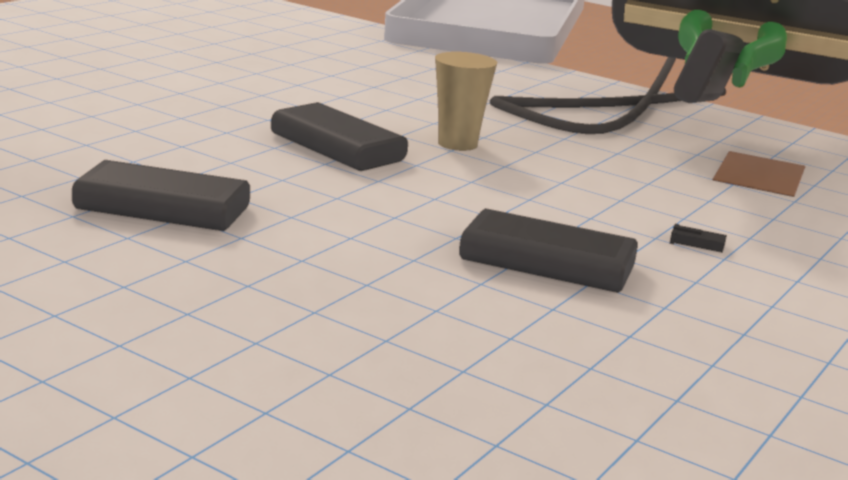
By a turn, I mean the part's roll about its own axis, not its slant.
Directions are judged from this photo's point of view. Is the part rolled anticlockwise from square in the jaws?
No

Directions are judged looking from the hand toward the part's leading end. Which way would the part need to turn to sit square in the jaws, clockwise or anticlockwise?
Clockwise

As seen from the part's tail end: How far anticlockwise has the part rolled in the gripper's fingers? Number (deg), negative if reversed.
14.8
